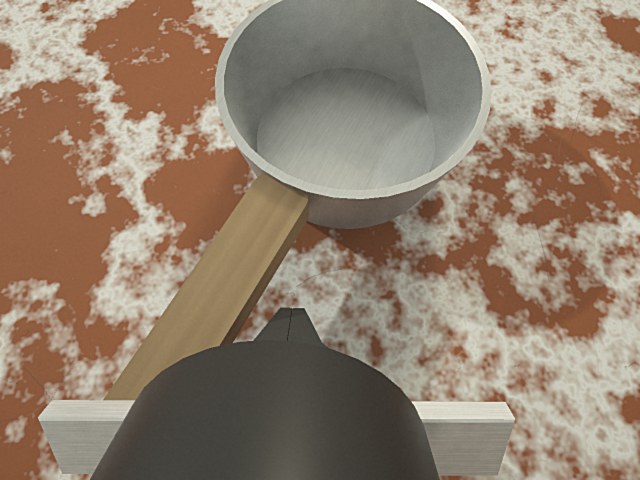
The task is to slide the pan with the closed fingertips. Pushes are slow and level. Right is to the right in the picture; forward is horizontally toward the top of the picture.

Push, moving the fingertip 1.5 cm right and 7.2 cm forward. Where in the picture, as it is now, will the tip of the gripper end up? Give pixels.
(331, 154)

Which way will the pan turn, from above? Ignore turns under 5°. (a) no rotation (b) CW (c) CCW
a
